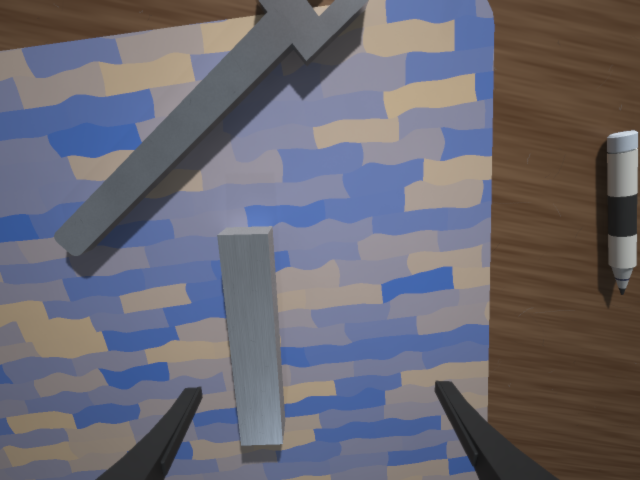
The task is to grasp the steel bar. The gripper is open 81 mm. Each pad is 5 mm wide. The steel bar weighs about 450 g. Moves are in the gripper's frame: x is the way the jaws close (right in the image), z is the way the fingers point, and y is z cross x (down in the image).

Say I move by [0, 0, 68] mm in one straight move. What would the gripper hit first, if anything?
The steel bar
